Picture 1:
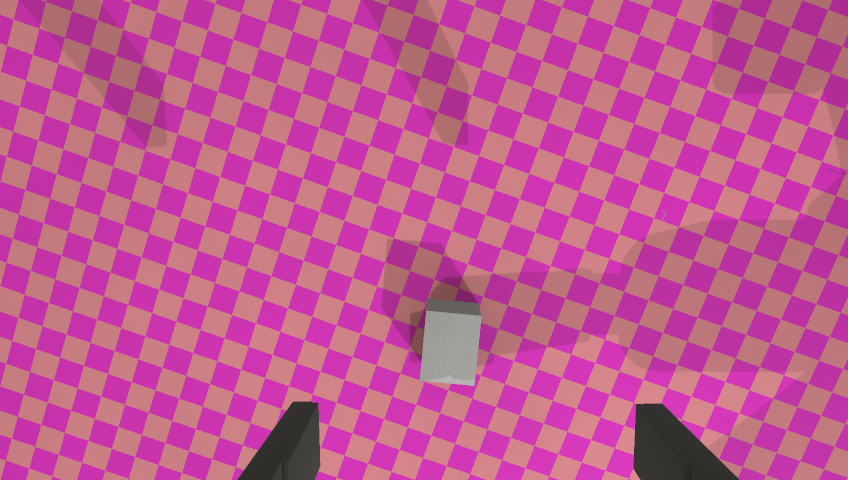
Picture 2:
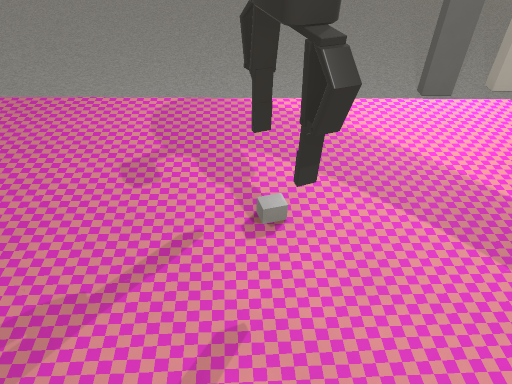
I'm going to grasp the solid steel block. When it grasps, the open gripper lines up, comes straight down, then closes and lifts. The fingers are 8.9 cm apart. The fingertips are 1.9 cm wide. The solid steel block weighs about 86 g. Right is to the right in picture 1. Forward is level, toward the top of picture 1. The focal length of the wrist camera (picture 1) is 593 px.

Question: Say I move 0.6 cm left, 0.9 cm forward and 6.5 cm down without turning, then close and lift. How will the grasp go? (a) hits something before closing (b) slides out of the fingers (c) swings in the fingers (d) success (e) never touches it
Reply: d
